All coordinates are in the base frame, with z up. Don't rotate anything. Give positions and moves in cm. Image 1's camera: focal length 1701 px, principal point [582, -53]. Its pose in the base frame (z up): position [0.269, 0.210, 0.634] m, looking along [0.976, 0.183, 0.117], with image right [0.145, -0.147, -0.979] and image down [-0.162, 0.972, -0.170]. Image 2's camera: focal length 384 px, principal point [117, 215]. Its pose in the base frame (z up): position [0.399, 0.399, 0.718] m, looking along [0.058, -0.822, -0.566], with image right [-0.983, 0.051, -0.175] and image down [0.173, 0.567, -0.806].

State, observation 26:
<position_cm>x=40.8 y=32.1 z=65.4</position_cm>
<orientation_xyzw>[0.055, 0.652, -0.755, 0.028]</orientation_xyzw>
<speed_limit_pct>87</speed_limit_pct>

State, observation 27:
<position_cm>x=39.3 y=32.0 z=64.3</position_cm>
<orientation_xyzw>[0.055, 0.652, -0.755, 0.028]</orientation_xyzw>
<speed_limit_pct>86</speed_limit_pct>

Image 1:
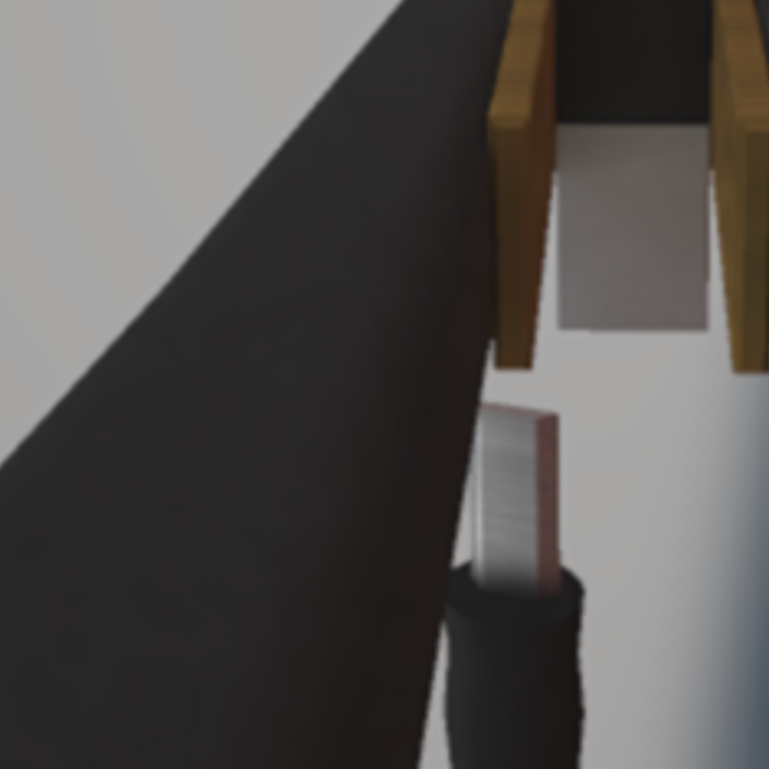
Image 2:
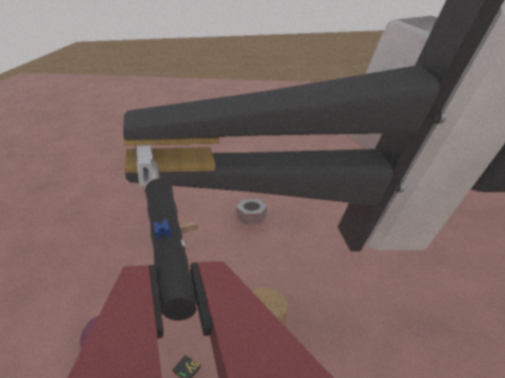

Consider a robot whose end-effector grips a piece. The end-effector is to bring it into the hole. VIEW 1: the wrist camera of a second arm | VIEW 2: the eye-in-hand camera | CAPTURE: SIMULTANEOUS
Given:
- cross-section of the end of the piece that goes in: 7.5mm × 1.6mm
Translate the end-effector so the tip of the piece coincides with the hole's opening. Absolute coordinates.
x=39.6 y=31.2 z=63.5

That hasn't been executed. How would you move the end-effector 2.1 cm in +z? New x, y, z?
x=39.3 y=32.0 z=66.4

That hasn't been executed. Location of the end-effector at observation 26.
x=40.8 y=32.1 z=65.4
